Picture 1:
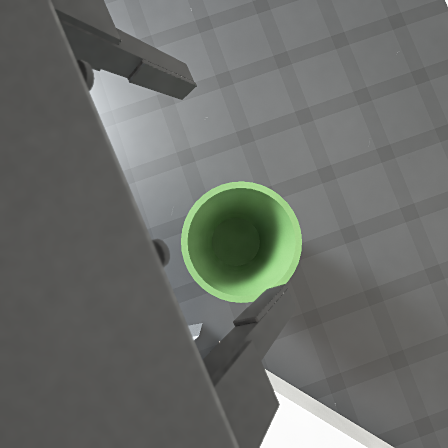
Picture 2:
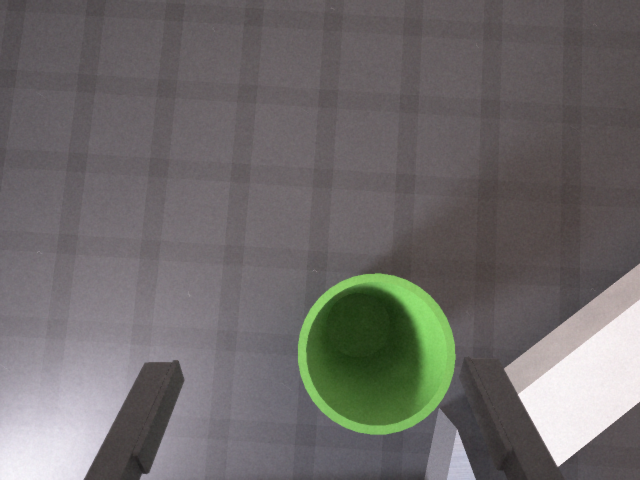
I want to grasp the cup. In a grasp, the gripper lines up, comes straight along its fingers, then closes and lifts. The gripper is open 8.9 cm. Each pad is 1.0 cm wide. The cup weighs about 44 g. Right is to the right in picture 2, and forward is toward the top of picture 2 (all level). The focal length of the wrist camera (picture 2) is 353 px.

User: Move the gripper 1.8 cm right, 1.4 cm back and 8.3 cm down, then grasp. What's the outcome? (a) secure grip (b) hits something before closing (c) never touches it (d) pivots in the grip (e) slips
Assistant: a

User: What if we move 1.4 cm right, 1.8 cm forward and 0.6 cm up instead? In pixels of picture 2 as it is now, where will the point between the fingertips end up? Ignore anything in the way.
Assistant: [366, 314]

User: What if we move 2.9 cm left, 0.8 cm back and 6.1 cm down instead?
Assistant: [262, 349]
